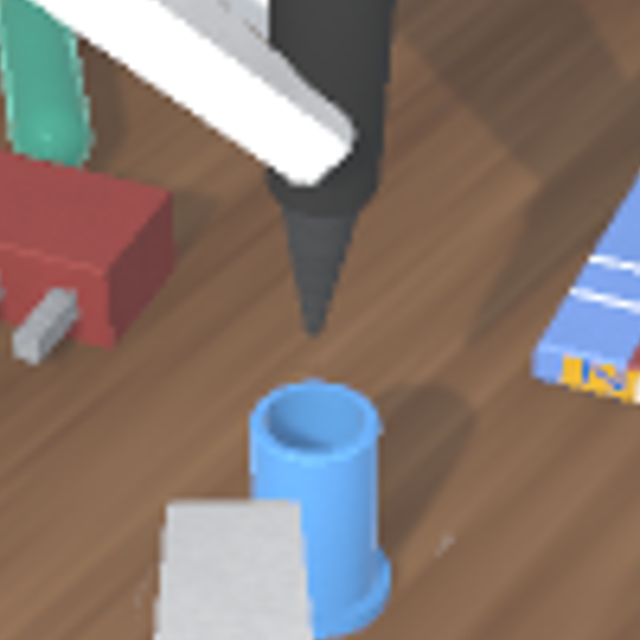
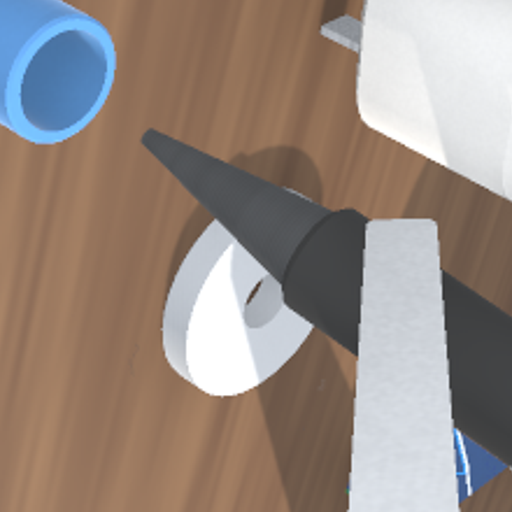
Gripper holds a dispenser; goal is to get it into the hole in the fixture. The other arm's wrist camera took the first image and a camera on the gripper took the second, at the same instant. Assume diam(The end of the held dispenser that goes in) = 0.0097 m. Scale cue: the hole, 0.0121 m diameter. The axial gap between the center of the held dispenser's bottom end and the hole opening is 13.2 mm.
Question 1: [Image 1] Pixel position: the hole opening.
x=314, y=419
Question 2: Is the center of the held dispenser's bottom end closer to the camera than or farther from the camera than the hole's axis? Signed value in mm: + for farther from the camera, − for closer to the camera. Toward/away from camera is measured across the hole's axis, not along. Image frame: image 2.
0.7
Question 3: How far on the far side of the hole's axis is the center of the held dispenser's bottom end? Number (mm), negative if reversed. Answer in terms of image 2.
0.7
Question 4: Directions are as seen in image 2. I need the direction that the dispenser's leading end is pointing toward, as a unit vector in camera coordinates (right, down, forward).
[-0.80, -0.55, 0.25]
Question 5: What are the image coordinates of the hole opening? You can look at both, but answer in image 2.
x=64, y=81
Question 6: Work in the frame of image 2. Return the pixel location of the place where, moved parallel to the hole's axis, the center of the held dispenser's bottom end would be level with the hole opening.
x=65, y=88
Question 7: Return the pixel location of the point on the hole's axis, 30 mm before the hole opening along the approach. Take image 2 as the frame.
x=259, y=195
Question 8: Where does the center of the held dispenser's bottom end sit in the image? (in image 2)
x=147, y=136
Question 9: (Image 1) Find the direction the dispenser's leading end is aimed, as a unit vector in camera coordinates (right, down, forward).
[-0.02, 0.47, 0.88]
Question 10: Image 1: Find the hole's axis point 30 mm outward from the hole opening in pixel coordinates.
x=315, y=196
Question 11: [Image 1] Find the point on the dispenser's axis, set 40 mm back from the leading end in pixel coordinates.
x=329, y=55
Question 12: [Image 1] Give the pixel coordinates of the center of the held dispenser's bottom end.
x=313, y=330
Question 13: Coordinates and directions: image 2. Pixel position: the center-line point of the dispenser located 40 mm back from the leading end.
x=445, y=345
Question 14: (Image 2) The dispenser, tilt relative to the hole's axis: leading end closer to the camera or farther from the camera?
closer
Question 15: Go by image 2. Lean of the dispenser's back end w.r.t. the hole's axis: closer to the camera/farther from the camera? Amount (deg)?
farther, 12°
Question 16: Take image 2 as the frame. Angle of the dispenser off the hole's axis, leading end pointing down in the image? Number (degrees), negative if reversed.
-4
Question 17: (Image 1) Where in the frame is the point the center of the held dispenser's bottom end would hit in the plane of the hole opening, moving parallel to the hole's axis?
x=313, y=424
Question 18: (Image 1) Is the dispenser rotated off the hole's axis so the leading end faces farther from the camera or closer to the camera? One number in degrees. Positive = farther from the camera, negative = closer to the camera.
13
